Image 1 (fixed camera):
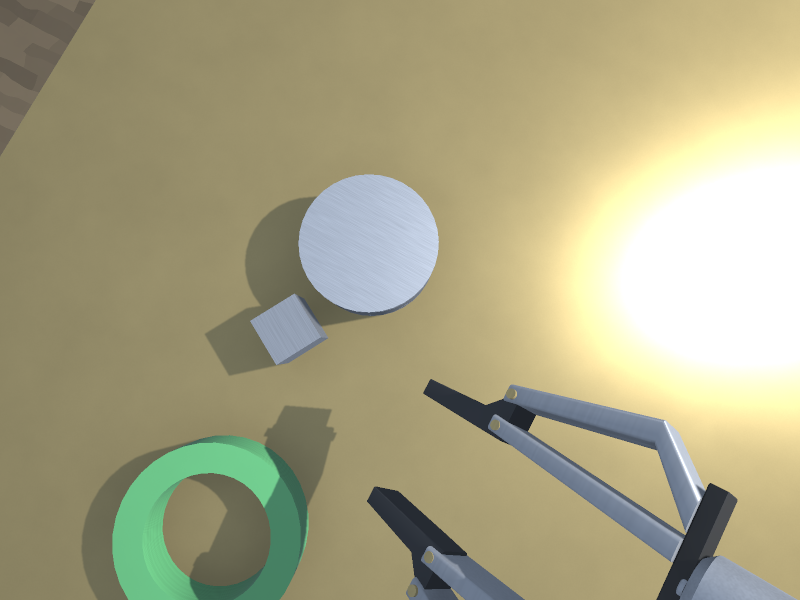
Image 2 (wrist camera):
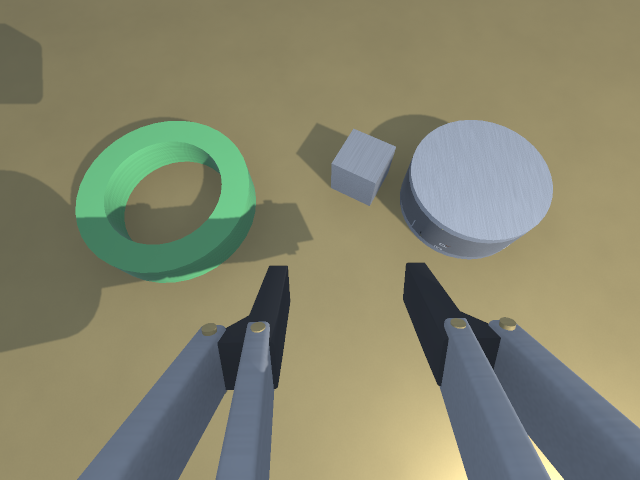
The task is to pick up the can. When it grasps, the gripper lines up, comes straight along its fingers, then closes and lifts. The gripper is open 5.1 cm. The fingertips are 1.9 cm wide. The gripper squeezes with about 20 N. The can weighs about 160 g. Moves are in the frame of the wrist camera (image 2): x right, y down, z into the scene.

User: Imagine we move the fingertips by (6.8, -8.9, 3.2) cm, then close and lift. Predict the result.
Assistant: The fingers miss it, and close on air.

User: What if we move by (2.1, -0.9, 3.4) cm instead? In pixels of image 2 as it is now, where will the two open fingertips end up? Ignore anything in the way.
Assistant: (332, 260) and (427, 258)

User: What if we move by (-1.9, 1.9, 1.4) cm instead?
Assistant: (253, 320) and (358, 318)

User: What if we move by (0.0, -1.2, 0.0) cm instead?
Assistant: (289, 257) and (404, 254)
